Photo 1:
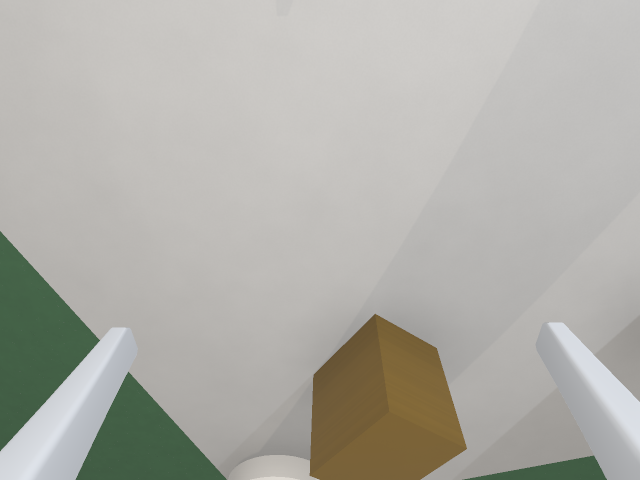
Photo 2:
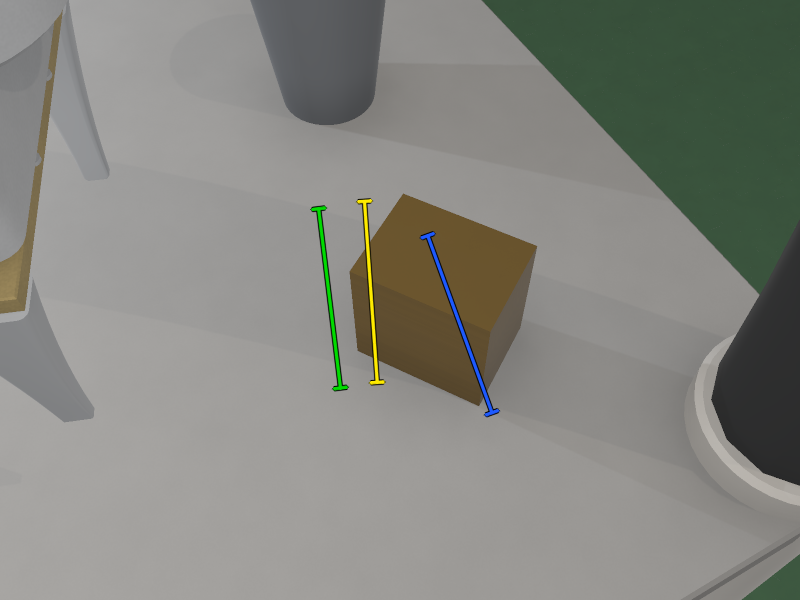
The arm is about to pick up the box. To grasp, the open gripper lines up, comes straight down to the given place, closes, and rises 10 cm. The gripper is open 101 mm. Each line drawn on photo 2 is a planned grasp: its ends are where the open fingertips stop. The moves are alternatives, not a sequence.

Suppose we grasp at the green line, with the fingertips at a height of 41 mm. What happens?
The fingers miss it, and close on air.

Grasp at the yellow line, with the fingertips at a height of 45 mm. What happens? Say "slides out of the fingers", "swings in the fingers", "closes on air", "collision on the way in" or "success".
slides out of the fingers
